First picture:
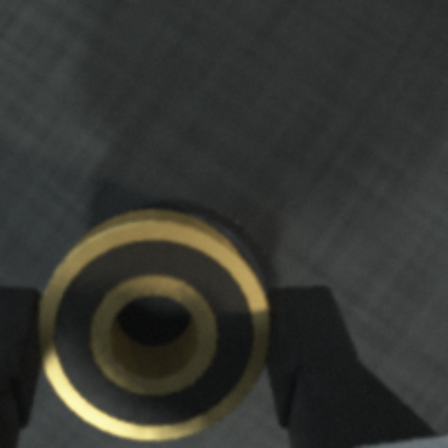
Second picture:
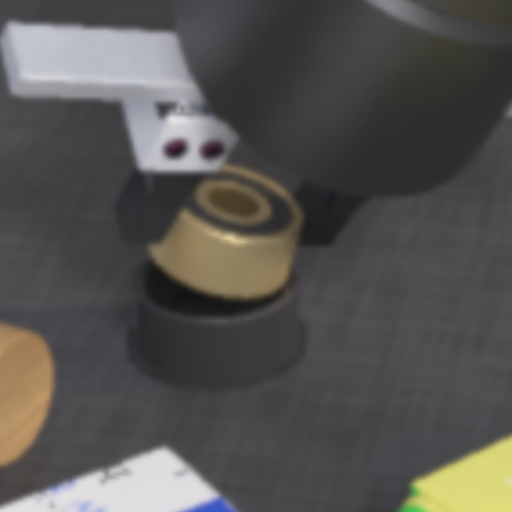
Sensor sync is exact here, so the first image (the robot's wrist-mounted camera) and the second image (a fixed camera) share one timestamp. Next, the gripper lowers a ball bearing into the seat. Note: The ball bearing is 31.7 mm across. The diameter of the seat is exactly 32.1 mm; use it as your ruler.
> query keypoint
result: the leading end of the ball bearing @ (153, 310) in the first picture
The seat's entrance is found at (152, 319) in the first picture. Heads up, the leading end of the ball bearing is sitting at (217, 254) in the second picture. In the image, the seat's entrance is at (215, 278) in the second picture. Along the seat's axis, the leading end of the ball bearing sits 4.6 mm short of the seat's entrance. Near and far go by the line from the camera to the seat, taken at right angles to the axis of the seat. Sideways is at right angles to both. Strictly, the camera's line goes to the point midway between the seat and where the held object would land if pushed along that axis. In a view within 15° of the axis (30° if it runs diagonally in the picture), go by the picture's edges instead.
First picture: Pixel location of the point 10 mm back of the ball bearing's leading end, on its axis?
(153, 329)
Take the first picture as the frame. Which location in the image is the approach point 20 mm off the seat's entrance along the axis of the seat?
(115, 338)
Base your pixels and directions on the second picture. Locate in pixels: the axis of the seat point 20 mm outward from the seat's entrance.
(213, 196)
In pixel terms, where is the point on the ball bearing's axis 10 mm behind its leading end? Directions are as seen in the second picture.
(229, 216)
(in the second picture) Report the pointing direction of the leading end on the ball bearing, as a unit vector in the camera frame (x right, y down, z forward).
[-0.26, 0.88, 0.40]
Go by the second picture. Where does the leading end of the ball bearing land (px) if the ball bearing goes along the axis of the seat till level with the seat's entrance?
(217, 273)
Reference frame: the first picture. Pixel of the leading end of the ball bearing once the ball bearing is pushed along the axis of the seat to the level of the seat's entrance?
(160, 307)
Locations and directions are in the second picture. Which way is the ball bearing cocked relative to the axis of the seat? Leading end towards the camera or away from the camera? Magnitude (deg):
3 degrees away
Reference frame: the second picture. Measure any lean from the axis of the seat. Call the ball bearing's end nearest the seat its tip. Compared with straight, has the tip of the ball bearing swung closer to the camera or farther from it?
farther
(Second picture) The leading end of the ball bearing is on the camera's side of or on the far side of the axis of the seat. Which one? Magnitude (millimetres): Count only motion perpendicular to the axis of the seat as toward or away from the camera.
2.4 mm to the far side
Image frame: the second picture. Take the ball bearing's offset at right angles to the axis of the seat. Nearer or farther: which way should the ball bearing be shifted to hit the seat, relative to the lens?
Nearer
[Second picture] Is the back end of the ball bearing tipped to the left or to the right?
right
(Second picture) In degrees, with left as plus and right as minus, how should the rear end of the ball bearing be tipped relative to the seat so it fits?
+16°
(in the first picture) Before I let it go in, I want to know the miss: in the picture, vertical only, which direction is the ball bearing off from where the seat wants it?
Up
